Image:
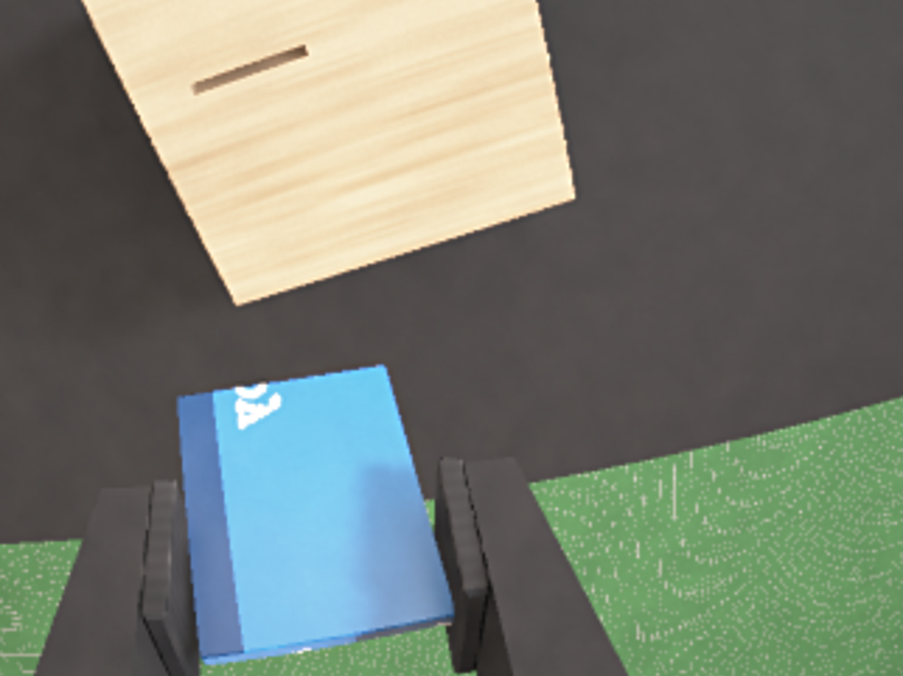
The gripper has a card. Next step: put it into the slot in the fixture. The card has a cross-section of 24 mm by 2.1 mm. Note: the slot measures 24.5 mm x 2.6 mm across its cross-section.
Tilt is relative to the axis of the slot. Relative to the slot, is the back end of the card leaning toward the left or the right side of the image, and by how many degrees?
Toward the right side, 5 degrees
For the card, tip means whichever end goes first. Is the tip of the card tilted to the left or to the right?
The tip is tilted to the left.
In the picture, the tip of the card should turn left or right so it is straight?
right
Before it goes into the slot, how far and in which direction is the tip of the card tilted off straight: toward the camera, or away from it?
4° toward the camera
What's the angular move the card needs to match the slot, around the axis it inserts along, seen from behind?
15 degrees counterclockwise
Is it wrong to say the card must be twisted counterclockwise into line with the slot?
No
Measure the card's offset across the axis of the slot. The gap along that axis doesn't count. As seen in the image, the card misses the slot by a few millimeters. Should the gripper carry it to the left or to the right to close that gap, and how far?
To the left, 2.9 mm
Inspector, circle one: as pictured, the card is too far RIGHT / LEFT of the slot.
Right
